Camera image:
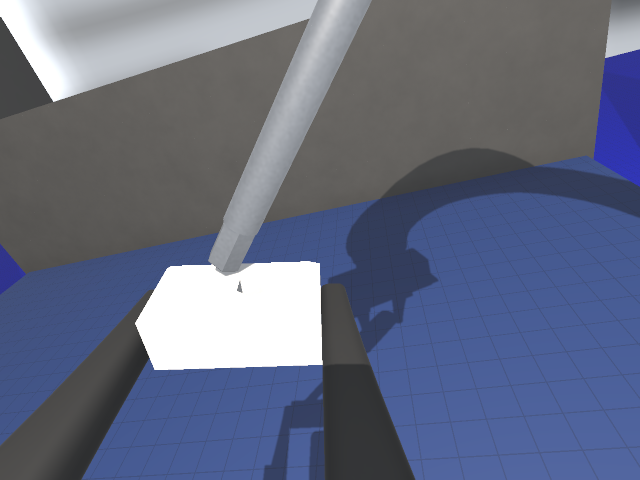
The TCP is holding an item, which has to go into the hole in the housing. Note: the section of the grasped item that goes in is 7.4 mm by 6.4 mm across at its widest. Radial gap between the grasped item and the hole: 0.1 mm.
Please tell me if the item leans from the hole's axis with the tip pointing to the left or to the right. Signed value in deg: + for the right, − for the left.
-29
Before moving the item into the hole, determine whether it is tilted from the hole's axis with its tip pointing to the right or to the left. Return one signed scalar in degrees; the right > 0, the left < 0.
-29
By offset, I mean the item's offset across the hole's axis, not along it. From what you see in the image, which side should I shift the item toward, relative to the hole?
The right
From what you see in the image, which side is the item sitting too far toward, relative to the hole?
The left
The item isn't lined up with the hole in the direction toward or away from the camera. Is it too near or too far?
Too far
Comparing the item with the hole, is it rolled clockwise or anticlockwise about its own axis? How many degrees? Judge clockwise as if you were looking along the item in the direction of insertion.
Anticlockwise, 5°
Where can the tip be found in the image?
[223, 262]
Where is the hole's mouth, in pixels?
[253, 281]
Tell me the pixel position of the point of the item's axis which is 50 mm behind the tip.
[335, 21]
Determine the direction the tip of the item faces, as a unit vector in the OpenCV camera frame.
[-0.46, 0.79, 0.40]
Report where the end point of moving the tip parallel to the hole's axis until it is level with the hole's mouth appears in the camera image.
[225, 270]
